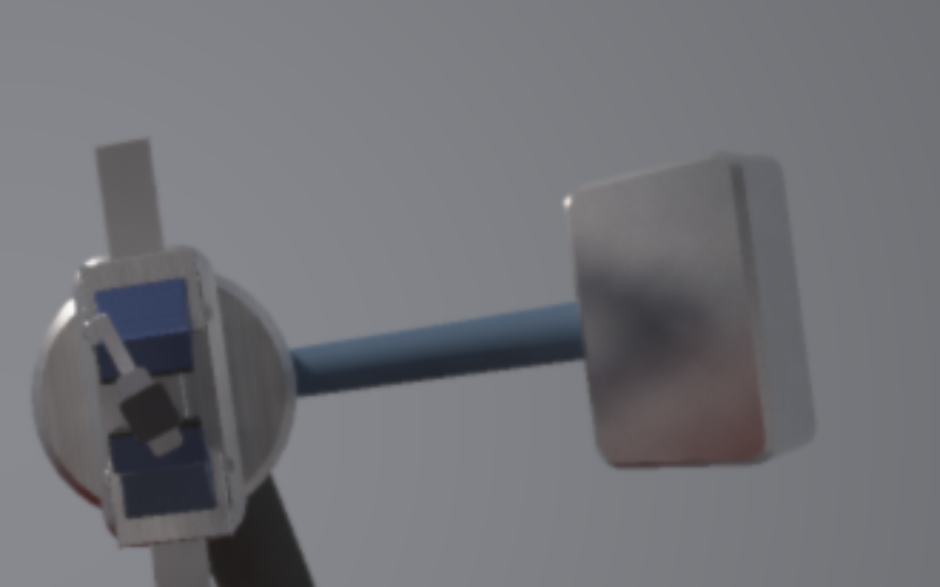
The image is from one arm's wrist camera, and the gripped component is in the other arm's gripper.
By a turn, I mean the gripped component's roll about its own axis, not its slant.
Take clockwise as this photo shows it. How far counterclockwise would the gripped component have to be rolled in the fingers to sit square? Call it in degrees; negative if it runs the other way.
-20.1
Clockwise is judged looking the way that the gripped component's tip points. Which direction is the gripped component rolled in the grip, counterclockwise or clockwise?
Clockwise
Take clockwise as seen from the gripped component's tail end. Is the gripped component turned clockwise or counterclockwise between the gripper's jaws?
Clockwise
